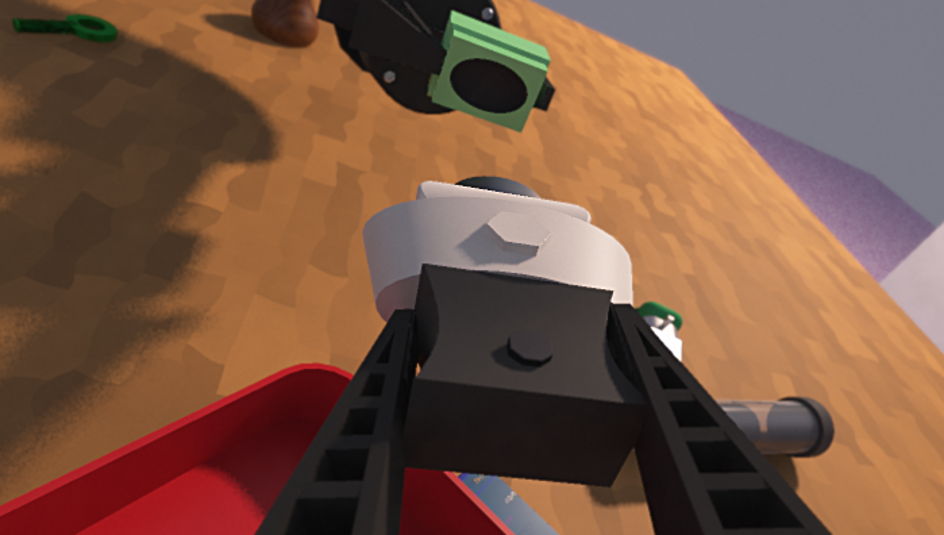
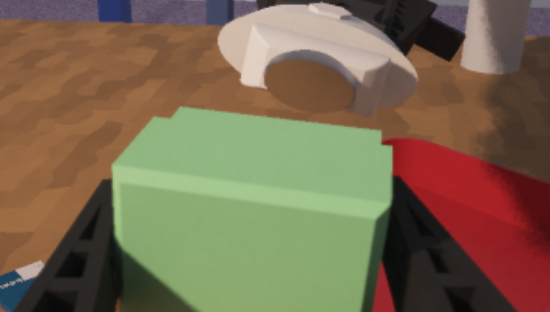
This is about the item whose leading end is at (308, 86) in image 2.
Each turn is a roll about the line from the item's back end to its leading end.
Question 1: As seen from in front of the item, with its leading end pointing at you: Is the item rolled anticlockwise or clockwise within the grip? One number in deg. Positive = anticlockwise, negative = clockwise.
+13.0
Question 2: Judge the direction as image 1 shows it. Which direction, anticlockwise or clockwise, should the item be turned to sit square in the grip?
anticlockwise
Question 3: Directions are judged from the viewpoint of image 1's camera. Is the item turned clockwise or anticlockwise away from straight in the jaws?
clockwise
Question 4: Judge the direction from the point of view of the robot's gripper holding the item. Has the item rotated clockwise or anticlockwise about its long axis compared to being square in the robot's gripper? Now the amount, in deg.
clockwise, 13.0°
